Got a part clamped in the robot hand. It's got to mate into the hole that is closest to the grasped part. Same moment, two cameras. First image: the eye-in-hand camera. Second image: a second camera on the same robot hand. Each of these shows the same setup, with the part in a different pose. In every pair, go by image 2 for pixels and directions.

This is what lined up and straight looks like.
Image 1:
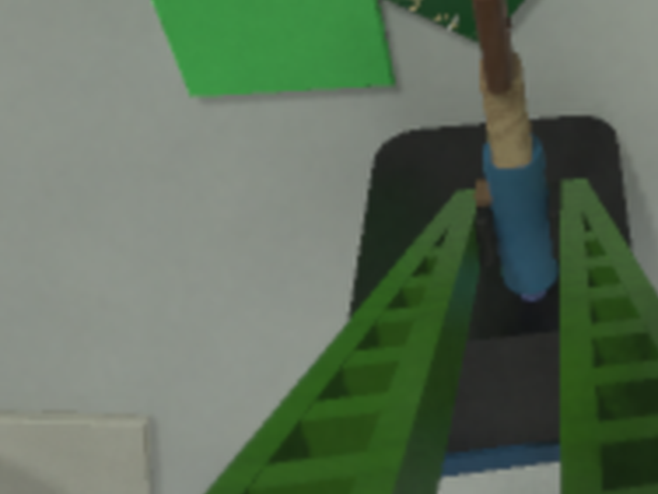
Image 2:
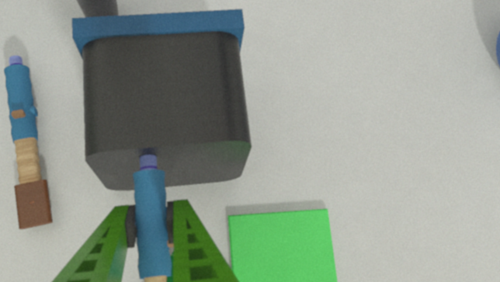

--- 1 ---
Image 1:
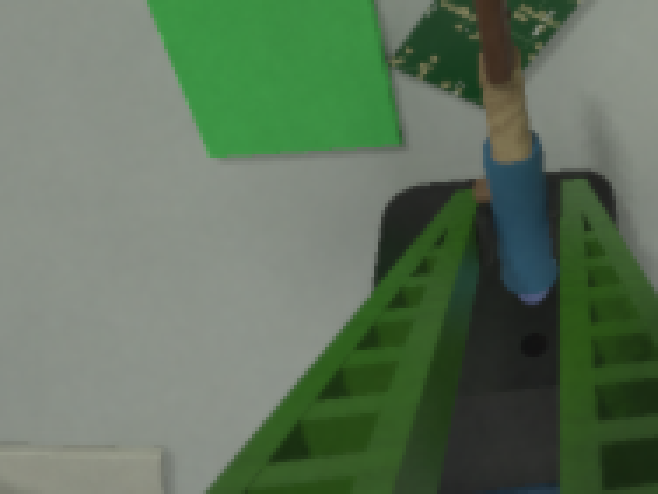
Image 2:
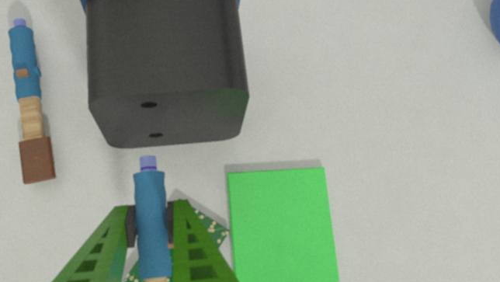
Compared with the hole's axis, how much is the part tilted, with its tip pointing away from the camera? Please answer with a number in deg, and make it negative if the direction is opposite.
-2
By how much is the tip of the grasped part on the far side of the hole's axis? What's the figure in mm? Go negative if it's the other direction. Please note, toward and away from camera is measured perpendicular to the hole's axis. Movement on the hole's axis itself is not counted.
-0.4
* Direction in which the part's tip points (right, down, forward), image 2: [-0.11, -0.96, 0.26]

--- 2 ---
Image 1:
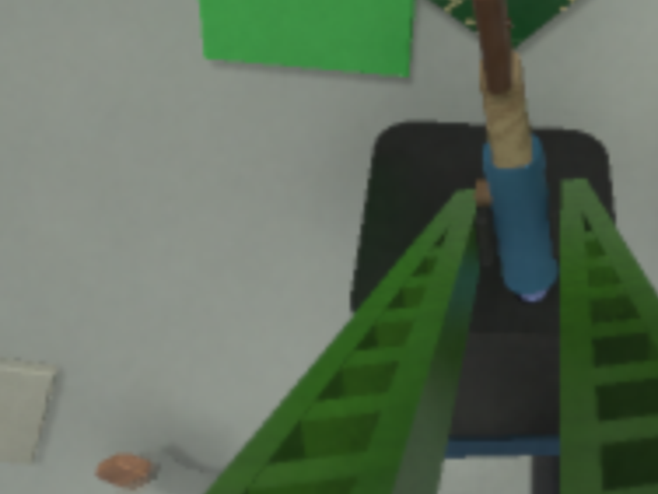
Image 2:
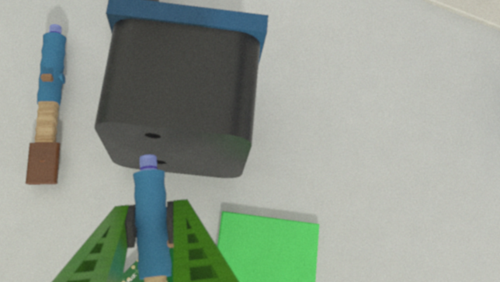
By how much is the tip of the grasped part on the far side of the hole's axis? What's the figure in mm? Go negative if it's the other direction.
-5.5
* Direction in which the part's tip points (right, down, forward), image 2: [-0.11, -0.95, 0.30]

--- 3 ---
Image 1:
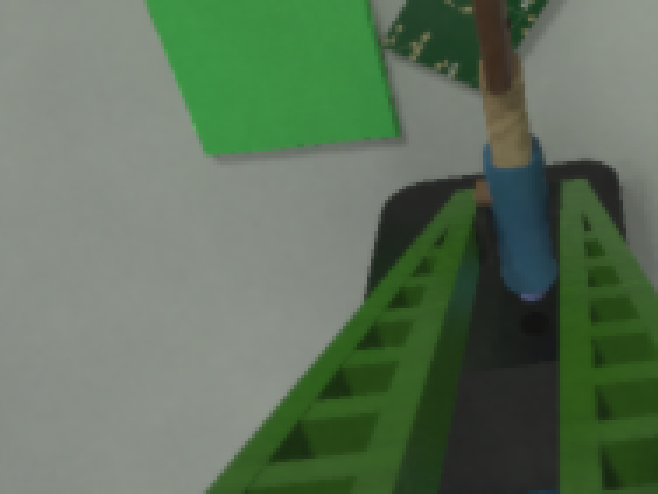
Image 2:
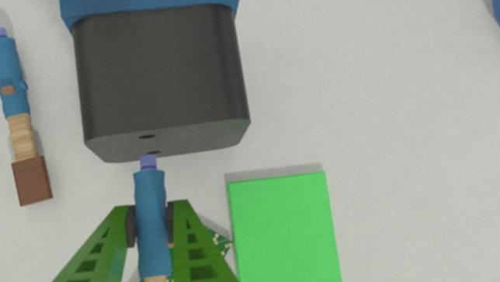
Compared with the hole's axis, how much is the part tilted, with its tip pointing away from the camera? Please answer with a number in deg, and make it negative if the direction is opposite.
+7
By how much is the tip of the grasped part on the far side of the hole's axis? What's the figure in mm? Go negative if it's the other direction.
+2.5
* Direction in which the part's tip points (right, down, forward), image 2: [-0.11, -0.95, 0.30]

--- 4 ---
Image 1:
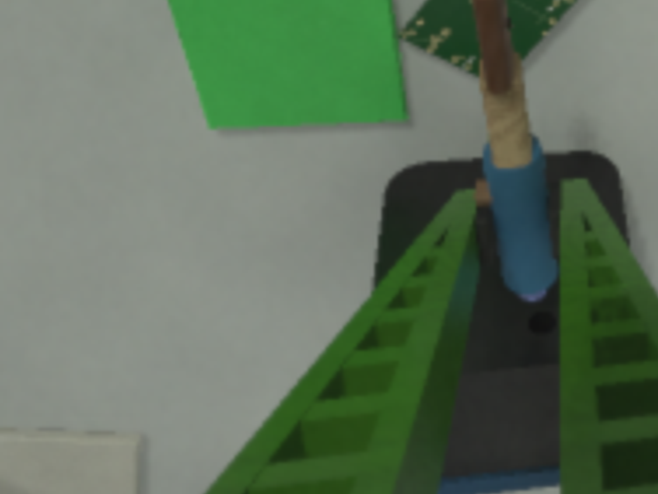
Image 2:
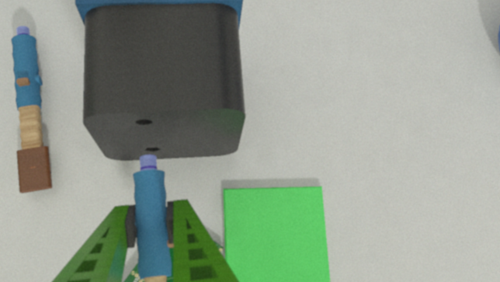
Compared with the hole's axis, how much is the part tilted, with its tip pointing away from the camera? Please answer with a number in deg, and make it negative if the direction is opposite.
+1
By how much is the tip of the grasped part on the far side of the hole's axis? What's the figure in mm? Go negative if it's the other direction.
-1.1
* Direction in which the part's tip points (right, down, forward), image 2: [-0.11, -0.95, 0.30]
